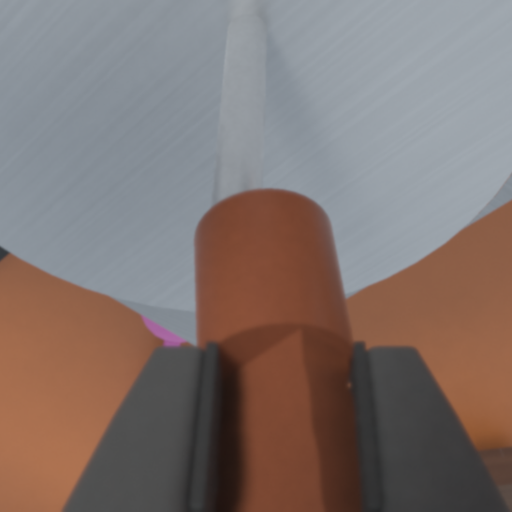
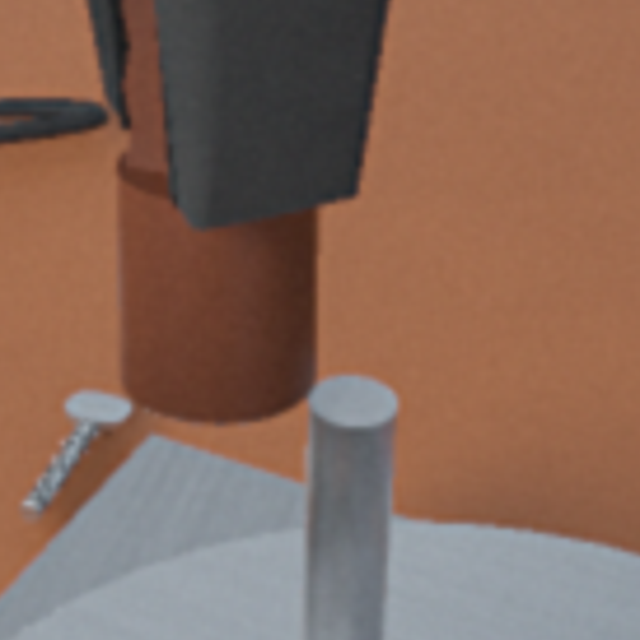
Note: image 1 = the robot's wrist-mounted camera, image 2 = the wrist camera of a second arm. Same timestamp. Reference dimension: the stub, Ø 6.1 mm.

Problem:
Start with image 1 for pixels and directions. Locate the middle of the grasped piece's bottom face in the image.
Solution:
(263, 237)
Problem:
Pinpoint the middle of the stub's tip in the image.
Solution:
(231, 285)
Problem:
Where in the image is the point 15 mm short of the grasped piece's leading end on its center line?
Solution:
(276, 362)
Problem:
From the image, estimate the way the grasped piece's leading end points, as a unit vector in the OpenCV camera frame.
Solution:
[-0.10, -0.73, 0.68]
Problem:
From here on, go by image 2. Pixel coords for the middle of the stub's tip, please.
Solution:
(353, 400)
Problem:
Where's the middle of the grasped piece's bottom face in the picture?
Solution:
(217, 378)
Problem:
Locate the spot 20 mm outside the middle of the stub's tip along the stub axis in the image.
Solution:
(364, 143)
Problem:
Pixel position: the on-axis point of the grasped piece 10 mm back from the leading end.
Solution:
(217, 247)
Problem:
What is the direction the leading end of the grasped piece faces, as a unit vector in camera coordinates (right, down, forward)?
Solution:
[0.02, 0.96, 0.28]
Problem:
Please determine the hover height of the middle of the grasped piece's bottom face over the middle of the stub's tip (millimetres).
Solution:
1.2
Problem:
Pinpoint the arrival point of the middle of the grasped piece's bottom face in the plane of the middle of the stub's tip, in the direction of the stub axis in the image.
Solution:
(217, 392)
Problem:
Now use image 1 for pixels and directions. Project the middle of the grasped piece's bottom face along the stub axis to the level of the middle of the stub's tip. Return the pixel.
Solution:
(263, 228)
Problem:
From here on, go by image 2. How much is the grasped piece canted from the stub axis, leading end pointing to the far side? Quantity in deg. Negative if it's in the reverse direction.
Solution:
-6
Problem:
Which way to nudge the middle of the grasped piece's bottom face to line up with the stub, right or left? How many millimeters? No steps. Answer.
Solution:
9.4 mm right
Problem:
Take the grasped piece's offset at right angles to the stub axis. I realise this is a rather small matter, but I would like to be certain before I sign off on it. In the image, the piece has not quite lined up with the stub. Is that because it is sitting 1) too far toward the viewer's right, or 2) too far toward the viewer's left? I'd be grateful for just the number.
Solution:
2
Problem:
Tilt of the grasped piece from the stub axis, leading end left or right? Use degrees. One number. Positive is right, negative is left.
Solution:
1
